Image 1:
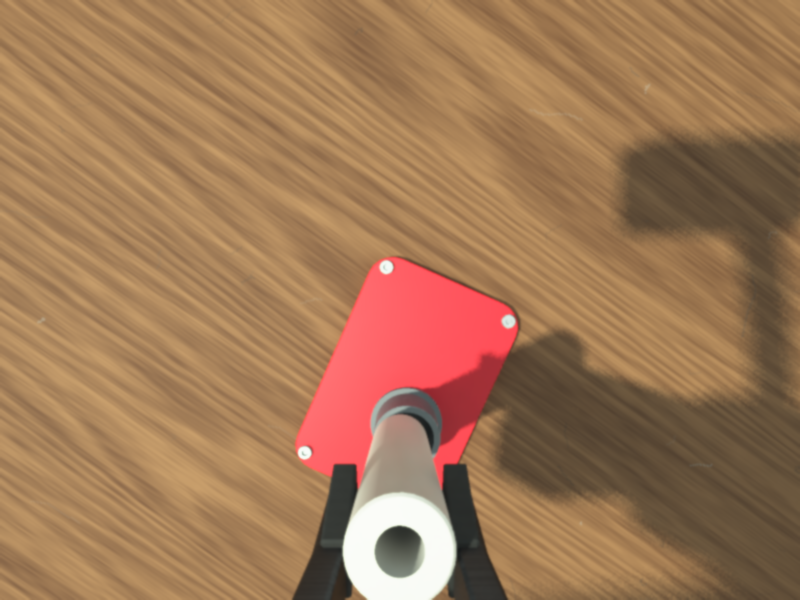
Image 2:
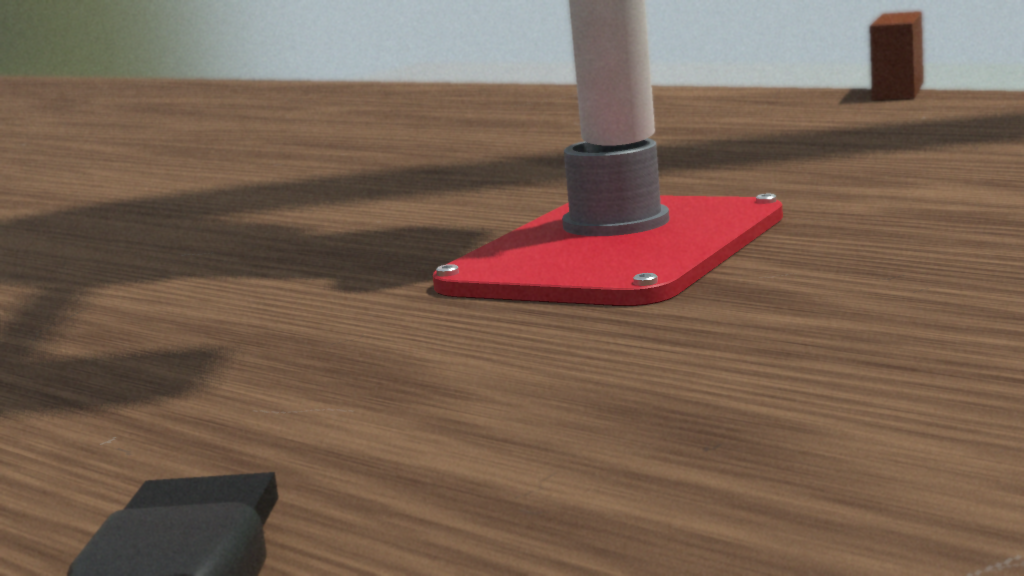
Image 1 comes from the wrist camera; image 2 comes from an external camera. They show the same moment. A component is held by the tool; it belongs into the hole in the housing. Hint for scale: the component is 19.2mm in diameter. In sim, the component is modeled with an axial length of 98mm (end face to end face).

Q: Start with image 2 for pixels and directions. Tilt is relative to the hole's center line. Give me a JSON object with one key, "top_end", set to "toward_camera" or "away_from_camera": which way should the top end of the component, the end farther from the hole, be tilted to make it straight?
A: {"top_end": "away_from_camera"}
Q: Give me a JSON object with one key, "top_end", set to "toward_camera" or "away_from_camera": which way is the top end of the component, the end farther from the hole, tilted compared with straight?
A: {"top_end": "toward_camera"}
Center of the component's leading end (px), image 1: (400, 442)
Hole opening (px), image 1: (406, 439)
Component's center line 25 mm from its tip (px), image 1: (400, 457)
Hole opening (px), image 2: (609, 145)
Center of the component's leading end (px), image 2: (618, 133)
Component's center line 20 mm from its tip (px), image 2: (611, 58)
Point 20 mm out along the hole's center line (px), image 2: (603, 68)
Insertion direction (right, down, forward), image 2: [0.10, 0.96, 0.26]
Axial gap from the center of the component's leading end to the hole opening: 3 mm
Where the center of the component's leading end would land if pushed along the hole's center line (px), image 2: (618, 144)
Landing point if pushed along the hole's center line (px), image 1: (400, 439)
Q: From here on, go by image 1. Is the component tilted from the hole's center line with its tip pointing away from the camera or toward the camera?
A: Away
